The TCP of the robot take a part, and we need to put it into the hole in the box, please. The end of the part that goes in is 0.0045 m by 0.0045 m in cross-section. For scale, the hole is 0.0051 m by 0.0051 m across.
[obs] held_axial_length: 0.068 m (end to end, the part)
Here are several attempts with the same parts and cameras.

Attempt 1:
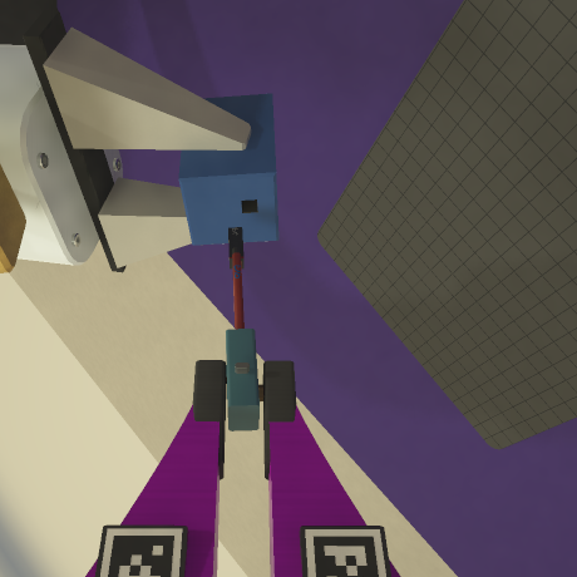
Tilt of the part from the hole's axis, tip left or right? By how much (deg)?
2° left
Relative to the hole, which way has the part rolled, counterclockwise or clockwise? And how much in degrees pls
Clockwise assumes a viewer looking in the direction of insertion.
5° clockwise
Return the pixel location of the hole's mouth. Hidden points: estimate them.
x=249, y=206
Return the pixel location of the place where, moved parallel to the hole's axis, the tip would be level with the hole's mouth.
x=235, y=207
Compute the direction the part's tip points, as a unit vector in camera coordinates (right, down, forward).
[-0.05, -0.83, 0.55]

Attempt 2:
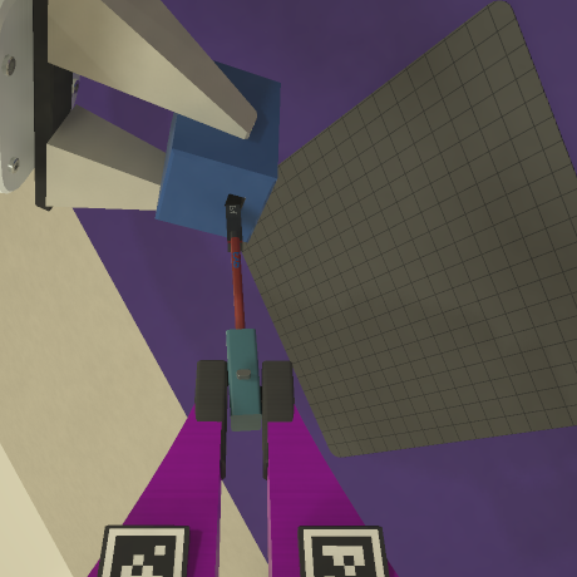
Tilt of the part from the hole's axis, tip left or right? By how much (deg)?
7° left
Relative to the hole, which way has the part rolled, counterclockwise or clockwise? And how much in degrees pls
17° counterclockwise
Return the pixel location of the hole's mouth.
x=234, y=202
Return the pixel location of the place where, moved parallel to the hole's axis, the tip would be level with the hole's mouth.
x=233, y=208
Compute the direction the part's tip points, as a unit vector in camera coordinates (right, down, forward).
[-0.06, -0.92, 0.39]

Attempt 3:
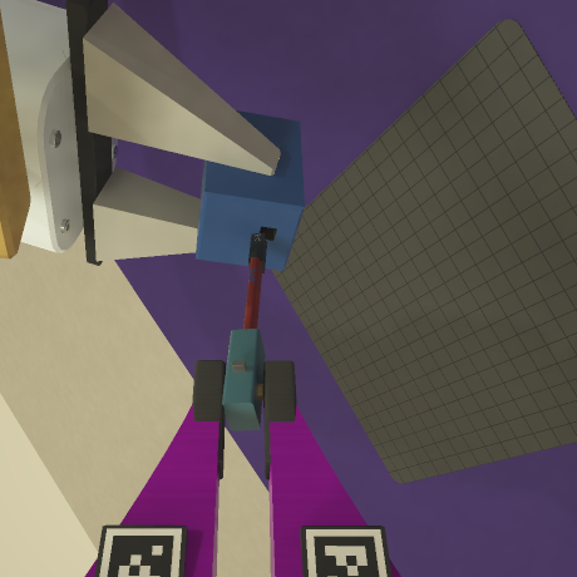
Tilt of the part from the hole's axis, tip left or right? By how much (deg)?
4° right
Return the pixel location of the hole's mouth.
x=267, y=233
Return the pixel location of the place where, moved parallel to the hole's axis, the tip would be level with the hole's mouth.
x=259, y=237
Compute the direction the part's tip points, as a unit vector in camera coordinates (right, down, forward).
[0.08, -0.81, 0.59]

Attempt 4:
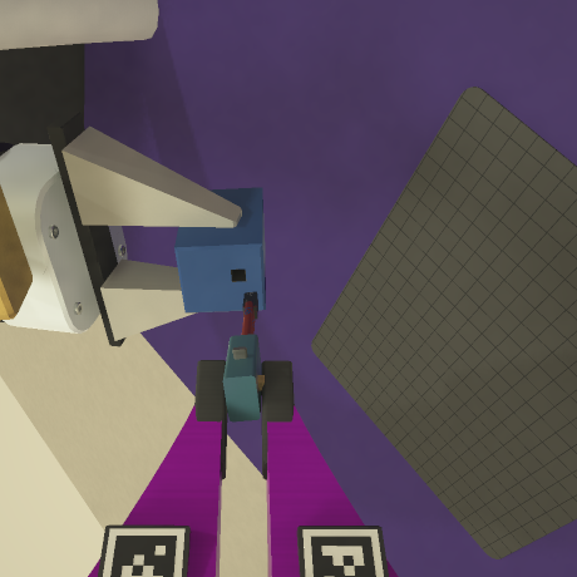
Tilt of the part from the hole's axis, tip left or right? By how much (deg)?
2° right
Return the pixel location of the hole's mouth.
x=238, y=275
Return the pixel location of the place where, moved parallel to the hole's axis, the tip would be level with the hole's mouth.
x=251, y=279
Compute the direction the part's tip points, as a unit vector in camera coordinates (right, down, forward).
[0.04, -0.49, 0.87]

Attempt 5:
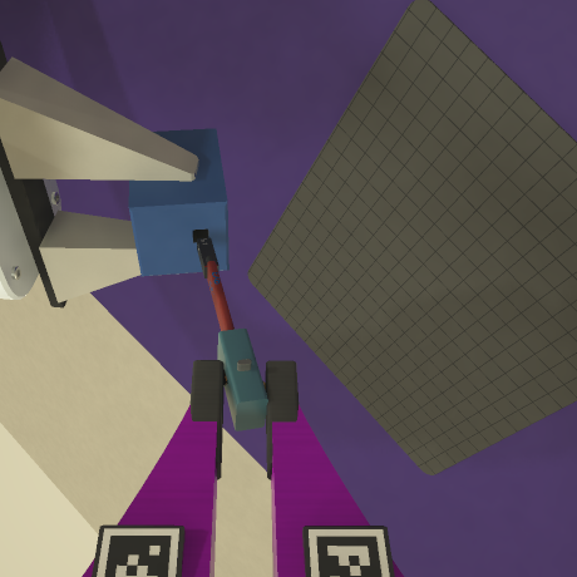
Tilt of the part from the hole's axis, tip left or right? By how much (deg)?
6° left
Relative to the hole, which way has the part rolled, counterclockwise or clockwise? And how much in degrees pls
3° clockwise
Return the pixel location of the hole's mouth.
x=200, y=236
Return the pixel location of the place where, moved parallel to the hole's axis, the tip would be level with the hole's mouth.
x=202, y=233
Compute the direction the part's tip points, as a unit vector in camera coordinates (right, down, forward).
[-0.22, -0.78, 0.59]

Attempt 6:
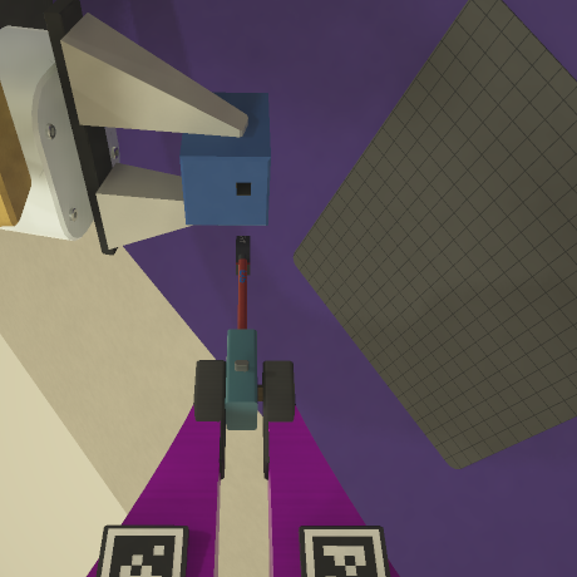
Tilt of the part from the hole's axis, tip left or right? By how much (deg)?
0°
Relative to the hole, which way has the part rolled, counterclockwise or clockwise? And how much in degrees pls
0°
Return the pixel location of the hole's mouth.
x=243, y=189
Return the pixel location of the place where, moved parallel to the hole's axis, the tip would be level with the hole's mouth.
x=243, y=189
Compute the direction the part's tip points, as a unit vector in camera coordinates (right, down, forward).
[0.00, -0.80, 0.61]

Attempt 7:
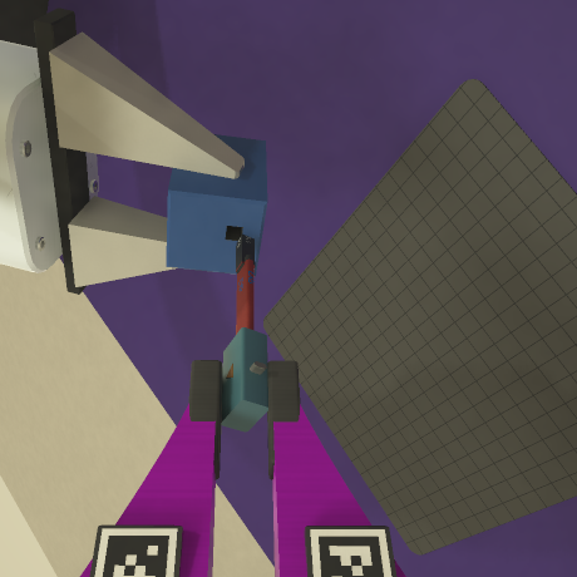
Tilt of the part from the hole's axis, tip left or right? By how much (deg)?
1° left
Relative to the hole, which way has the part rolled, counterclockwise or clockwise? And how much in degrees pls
20° clockwise
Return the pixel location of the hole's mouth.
x=234, y=233
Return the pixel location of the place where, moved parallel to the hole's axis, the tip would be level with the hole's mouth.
x=245, y=238
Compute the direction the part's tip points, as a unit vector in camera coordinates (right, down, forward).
[0.00, -0.80, 0.61]

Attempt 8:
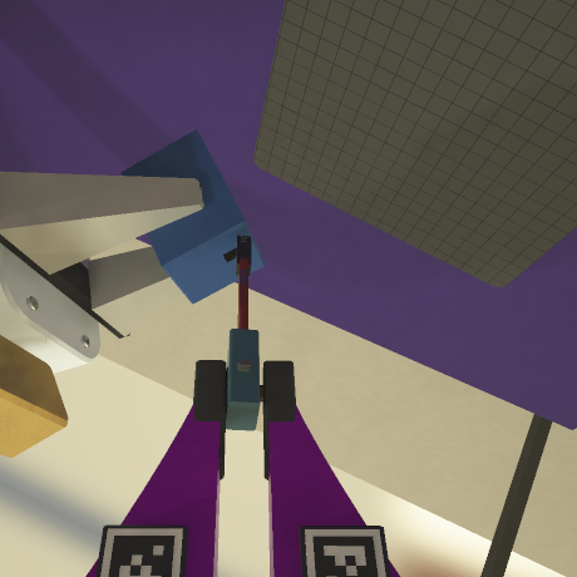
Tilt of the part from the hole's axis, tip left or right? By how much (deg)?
18° right
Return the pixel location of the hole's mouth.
x=231, y=255
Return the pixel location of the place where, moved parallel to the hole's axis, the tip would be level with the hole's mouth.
x=240, y=234
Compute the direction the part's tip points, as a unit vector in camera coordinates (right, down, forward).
[0.00, -0.80, 0.61]
